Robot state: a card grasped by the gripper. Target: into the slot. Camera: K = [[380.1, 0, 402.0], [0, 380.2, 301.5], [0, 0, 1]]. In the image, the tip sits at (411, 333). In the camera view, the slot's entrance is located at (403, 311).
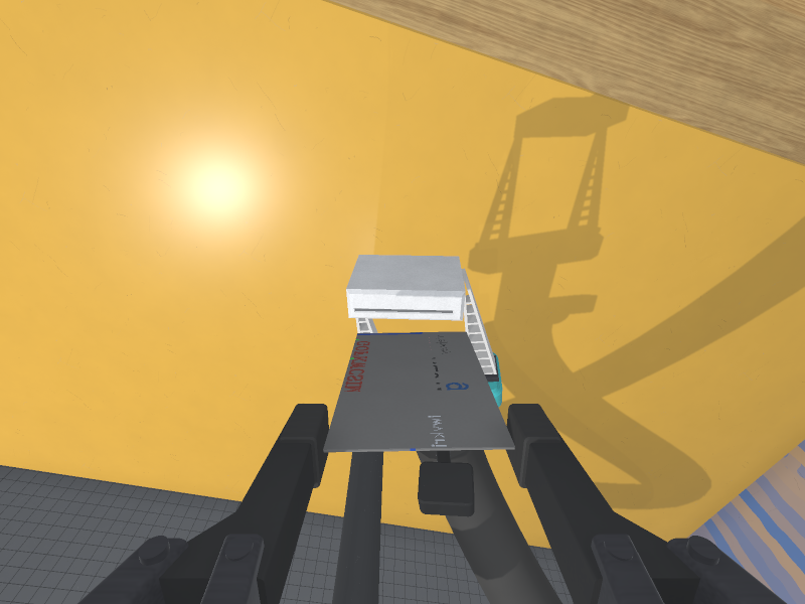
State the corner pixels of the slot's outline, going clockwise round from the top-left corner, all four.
(356, 309), (451, 311), (451, 313), (356, 311)
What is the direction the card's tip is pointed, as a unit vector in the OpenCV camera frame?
[0.00, -0.30, 0.95]
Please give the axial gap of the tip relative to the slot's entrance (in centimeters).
2.5
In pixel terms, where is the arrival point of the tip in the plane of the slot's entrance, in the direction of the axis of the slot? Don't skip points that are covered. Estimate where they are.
(413, 307)
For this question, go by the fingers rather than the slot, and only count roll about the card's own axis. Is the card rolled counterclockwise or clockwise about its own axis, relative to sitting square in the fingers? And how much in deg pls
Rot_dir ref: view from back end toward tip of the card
1° counterclockwise
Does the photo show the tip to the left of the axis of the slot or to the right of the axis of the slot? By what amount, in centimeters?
0.5 cm right
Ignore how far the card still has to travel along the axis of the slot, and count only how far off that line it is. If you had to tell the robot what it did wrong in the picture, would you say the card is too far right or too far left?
I'd say it's too far right.
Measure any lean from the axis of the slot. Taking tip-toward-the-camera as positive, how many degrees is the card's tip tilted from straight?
-13 degrees
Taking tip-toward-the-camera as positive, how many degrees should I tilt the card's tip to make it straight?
13 degrees
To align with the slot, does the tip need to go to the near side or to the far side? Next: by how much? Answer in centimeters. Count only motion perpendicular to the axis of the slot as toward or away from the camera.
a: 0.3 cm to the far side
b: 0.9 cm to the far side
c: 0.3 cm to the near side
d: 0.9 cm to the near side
a
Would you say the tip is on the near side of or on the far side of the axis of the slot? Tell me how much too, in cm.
0.3 cm to the near side
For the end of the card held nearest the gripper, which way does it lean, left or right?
right
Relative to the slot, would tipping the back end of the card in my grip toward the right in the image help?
No
